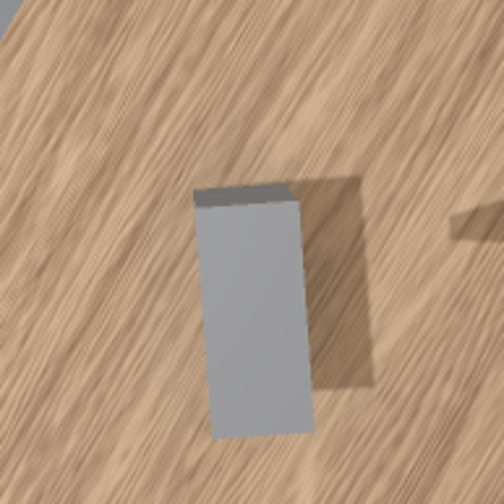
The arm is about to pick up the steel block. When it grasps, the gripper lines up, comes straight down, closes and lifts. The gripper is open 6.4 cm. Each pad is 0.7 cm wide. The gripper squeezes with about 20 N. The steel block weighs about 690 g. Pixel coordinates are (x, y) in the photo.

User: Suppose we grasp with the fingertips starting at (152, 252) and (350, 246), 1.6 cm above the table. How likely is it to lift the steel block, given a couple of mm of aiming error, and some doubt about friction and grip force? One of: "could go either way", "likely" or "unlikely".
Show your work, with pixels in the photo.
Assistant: Way in: clear.
The fingers overlap it by 2.4 cm from their tips.
Width at the pads: 3.0 cm
Once gripped, the pads press on it head-on.
Weight: about 690 g
Center of mass: (250, 303), 1.7 cm horizontally from the middle of where it's gripped
The pads can hold that.
Answer: likely
